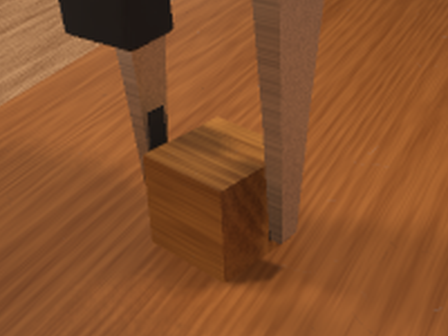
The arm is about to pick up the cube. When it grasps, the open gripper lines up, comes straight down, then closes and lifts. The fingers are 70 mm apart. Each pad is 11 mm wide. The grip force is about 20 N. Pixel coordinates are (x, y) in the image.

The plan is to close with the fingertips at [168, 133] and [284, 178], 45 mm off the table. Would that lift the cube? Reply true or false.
true
